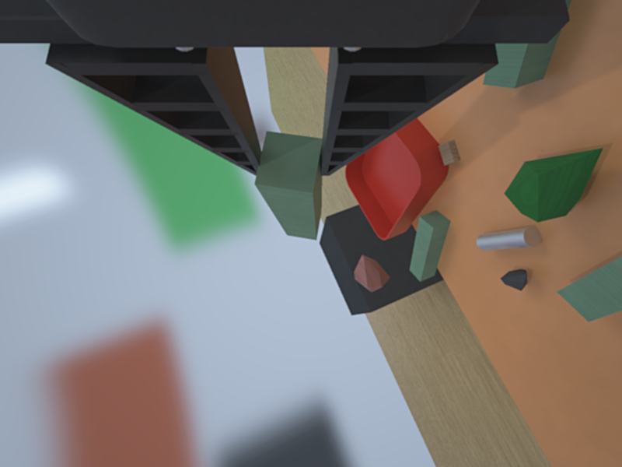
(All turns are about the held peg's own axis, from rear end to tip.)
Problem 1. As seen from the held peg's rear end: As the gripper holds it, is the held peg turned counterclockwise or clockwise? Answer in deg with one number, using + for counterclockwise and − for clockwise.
-10
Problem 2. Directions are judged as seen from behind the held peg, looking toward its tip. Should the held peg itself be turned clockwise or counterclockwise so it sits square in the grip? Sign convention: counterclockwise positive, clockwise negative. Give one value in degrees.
10
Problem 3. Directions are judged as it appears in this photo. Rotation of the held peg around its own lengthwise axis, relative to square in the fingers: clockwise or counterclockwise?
Clockwise
